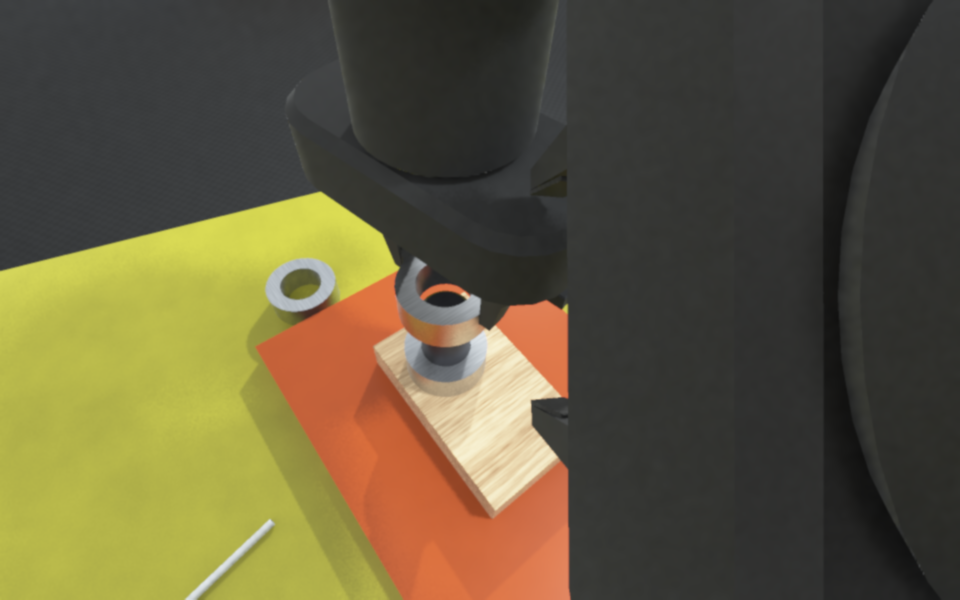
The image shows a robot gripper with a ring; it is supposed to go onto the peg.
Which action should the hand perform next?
It's lined up and straight, so slide it straight on.

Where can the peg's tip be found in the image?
(445, 309)

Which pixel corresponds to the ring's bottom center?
(445, 306)

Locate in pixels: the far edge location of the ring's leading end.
(444, 269)

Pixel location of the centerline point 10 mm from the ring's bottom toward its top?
(445, 292)

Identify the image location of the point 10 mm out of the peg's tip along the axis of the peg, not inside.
(445, 296)

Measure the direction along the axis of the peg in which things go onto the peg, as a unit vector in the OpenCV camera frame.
[-0.05, 0.58, 0.81]

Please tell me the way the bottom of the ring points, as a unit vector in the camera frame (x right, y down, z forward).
[-0.05, 0.58, 0.81]

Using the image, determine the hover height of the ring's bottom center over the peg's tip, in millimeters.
2 mm

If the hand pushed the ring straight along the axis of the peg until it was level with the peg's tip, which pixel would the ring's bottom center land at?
(445, 309)

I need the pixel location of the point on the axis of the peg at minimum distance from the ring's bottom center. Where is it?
(445, 306)

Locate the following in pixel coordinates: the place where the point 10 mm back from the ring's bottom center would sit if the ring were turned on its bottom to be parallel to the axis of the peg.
(445, 292)

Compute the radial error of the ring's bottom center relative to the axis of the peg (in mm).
0 mm
